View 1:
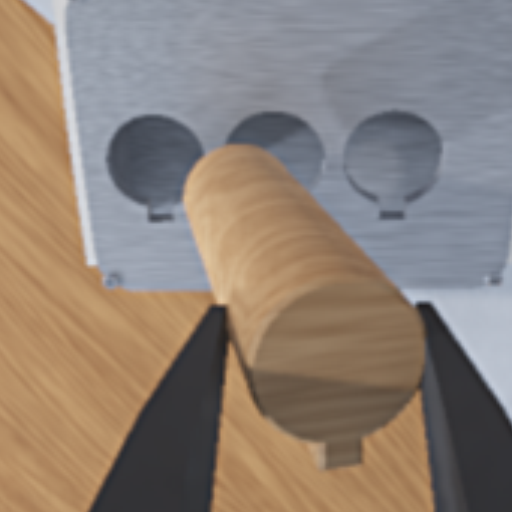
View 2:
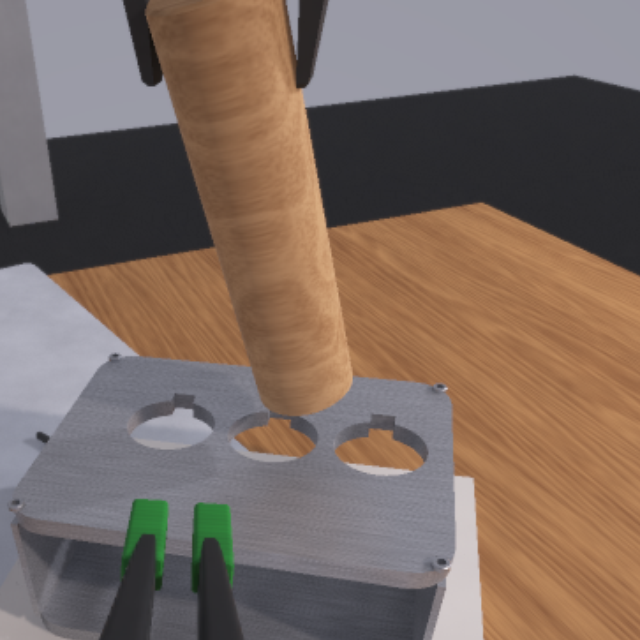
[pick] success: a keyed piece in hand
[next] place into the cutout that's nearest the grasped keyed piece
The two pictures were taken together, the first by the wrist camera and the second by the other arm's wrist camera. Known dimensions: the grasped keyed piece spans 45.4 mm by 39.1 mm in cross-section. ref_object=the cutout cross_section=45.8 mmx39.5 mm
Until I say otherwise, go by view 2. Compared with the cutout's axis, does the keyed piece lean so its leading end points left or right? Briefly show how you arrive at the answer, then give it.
Leading end at (305, 386)
50 mm back along its center line: (280, 280)
If it were straight, that would be at (315, 268)
The difference has a component of 33.8 px left
At about 2.71 px/mm, that's 33.8 / 2.71 = 12.5 mm
Its back end leans asin(12.5 / 50) = 14° that way, so its leading end points right
Answer: Right
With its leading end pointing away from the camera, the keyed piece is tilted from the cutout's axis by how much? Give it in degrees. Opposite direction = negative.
8
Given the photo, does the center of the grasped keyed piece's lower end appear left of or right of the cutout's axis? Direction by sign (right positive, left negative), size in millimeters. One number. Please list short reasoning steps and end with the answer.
Leading end at (305, 386), cutout at (272, 435)
Gap along the axis ≈ 22.6 mm
Pushed straight in, it lands at (302, 432)
Its miss has a component of 29.5 px right
Scale that way ≈ 2.3 px/mm
Offset = 29.5 / 2.3 = 12.8 mm
Answer: 12.8
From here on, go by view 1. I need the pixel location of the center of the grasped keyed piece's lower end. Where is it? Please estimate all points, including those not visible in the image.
(237, 196)
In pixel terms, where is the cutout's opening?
(273, 159)
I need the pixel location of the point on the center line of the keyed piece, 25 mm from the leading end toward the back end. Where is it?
(248, 214)
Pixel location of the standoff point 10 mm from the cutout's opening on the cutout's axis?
(272, 169)
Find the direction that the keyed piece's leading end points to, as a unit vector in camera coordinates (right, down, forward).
[-0.21, -0.38, 0.90]
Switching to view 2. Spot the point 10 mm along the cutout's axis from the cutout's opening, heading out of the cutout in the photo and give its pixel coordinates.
(273, 415)
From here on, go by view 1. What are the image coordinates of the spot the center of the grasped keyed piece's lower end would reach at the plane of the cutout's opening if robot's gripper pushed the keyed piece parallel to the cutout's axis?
(242, 172)
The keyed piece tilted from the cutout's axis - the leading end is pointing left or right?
Left
